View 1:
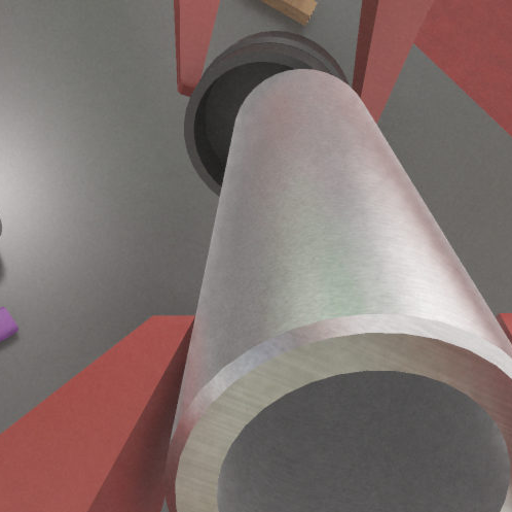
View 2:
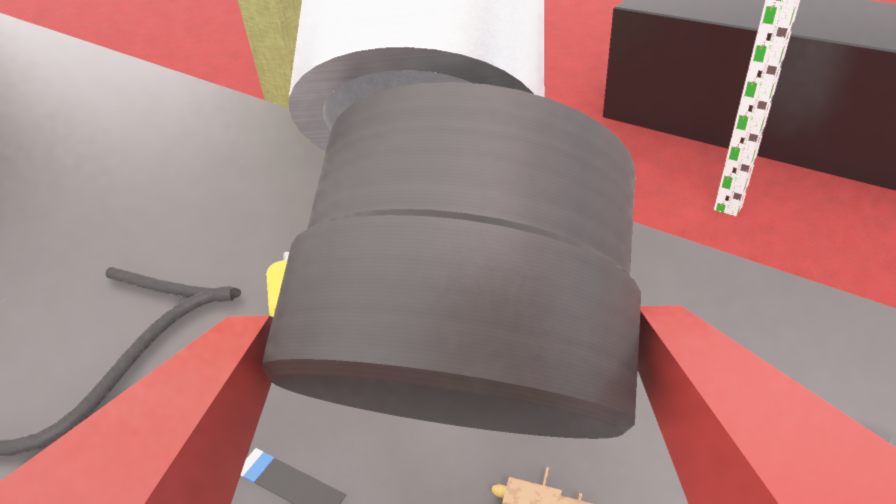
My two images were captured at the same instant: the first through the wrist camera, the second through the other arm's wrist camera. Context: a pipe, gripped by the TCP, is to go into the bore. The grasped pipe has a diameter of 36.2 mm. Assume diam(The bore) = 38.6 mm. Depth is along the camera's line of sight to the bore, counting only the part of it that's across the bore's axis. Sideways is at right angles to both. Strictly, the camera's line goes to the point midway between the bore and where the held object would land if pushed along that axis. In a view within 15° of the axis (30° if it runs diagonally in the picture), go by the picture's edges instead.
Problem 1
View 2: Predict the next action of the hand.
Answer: Swing the pipe's back end 6° right, pivoting on its tip. Move the pipe 10.0 mm right and 2.6 mm away from the camera. Then guide it straight in.
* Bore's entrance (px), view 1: [266, 136]
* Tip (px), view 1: [303, 140]
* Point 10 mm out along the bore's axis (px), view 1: [261, 146]
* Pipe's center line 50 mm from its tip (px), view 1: [315, 209]
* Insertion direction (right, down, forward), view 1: [0.02, -0.42, 0.91]
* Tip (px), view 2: [417, 124]
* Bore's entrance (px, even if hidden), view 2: [479, 172]
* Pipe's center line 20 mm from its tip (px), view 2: [424, 8]
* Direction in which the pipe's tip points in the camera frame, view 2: [-0.04, 0.95, -0.31]
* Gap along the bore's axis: 4.6 mm
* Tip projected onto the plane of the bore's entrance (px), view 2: [411, 152]
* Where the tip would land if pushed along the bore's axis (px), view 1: [304, 136]
